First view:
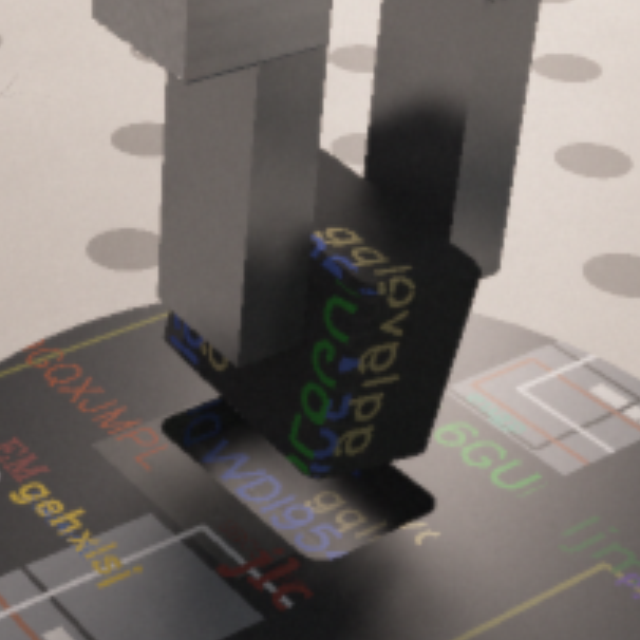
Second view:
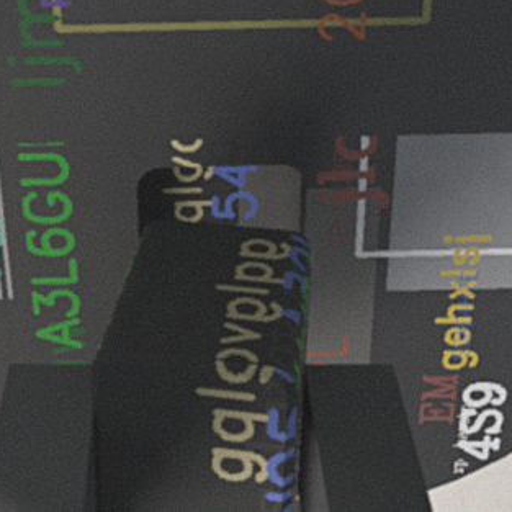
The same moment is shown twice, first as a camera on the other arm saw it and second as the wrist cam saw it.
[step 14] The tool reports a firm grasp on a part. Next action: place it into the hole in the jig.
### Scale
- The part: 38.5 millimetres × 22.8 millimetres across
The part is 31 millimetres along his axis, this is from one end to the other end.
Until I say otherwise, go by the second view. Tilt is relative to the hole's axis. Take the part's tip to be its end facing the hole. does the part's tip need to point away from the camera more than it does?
no
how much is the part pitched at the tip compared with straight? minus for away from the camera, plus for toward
-5°
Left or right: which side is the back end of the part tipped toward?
Left
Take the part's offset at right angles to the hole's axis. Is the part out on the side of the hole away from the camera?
Yes
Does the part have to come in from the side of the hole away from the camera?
Yes
